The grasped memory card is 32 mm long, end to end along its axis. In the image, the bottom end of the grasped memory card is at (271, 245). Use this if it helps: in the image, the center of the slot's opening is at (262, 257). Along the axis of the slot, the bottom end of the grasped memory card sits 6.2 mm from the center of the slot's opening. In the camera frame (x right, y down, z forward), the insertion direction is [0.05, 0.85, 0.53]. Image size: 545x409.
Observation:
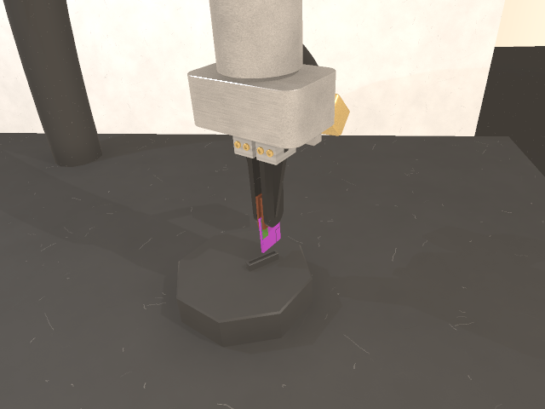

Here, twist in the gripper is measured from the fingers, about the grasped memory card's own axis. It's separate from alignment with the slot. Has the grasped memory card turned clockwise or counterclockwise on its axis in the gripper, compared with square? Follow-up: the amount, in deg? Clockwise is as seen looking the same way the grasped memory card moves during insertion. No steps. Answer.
0.0°
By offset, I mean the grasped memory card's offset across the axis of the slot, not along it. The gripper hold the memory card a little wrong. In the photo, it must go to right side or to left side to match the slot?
Left side
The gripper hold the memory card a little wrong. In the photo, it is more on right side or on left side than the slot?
Right side
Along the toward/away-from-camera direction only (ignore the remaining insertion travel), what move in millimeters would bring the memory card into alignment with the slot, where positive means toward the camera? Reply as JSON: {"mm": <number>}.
{"mm": 7.1}
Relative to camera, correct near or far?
Near
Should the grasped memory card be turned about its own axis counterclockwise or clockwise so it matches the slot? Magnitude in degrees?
Clockwise, 22.5°
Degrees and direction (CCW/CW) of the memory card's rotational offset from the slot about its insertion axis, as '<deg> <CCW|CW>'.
22.5 CCW
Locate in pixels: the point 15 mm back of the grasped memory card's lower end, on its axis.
(270, 230)
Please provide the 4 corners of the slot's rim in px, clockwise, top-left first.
(248, 261), (274, 251), (275, 252), (250, 263)
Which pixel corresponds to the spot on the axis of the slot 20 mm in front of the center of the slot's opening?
(260, 237)
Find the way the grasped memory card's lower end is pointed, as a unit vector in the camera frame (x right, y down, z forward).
[0.06, 0.87, 0.50]
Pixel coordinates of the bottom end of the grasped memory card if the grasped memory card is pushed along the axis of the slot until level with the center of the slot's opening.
(271, 251)
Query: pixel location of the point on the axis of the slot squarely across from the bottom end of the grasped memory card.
(261, 251)
